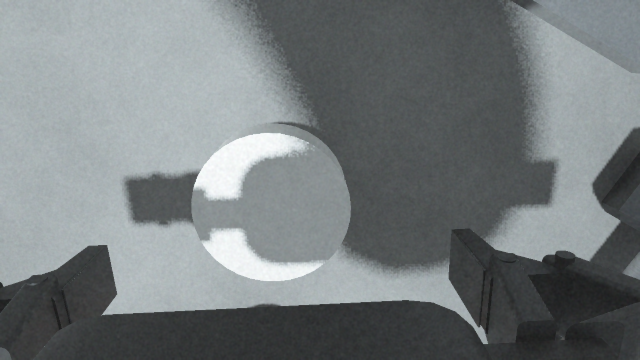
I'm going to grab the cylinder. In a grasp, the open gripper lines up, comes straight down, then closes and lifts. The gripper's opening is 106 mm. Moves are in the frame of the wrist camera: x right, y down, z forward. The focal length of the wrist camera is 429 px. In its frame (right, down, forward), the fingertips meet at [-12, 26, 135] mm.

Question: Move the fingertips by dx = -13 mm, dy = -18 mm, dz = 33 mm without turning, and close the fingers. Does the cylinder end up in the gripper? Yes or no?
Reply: No

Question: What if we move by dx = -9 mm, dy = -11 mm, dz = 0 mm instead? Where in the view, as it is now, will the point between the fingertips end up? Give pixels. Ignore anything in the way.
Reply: [254, 226]

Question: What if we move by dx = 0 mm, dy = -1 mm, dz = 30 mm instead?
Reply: [289, 244]

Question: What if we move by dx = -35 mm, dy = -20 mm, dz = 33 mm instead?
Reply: [201, 195]

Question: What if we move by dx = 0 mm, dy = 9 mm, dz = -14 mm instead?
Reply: [278, 301]

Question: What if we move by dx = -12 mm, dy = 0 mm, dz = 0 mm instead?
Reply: [244, 262]

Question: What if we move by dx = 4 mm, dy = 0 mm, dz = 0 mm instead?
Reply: [295, 262]
